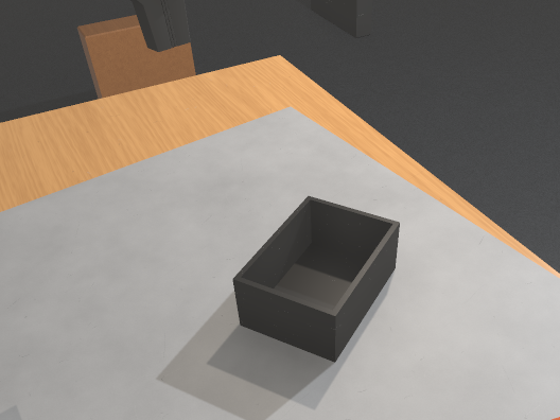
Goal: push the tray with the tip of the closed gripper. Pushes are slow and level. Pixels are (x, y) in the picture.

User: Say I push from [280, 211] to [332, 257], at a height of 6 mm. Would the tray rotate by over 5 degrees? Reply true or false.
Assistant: true
